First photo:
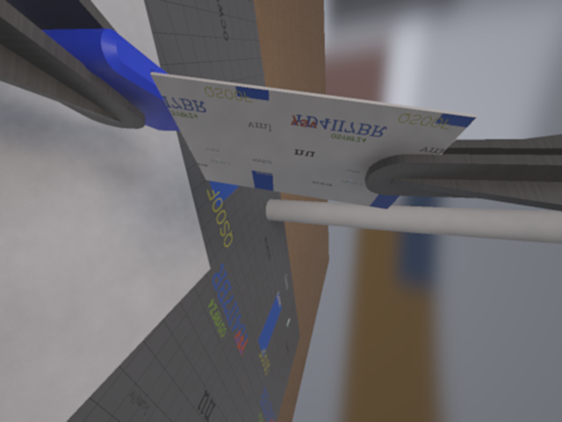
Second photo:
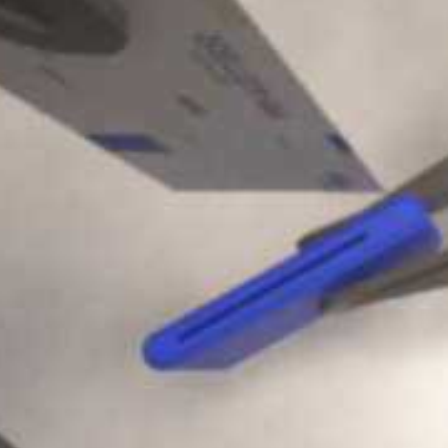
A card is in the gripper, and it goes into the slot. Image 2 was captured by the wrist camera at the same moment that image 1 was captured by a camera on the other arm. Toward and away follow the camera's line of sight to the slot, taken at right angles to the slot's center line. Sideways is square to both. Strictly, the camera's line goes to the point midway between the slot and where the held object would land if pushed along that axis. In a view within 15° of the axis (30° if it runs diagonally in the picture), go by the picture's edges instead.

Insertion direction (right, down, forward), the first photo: [-0.99, -0.06, 0.10]
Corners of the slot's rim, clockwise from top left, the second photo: [177, 336], [359, 234], [362, 239], [180, 340]
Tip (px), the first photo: [185, 140]

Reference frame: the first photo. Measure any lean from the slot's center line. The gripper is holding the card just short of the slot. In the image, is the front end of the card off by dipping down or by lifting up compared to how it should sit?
up

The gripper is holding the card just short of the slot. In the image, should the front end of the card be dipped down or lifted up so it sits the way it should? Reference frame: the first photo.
down

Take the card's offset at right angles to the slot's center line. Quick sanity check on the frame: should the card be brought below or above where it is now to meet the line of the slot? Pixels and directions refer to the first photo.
Above

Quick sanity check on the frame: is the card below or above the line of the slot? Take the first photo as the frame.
Below
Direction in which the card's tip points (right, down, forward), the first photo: [-0.98, -0.16, 0.07]
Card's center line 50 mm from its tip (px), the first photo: [317, 160]

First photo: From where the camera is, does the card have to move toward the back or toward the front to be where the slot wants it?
back

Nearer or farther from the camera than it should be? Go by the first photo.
nearer
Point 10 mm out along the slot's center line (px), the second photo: [254, 282]
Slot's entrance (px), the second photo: [270, 287]
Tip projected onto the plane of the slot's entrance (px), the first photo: [173, 140]
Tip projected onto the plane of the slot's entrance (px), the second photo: [285, 195]

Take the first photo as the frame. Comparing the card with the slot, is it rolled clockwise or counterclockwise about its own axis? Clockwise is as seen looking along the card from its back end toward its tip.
Clockwise

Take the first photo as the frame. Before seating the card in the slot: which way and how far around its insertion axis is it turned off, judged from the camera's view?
clockwise 31°
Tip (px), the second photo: [279, 190]
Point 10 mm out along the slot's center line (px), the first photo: [214, 103]
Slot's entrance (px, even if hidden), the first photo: [192, 102]
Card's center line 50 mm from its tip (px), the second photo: [155, 89]

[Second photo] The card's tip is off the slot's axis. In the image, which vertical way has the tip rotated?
Down

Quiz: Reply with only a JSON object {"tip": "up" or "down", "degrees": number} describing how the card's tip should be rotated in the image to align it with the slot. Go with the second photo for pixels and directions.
{"tip": "up", "degrees": 2}
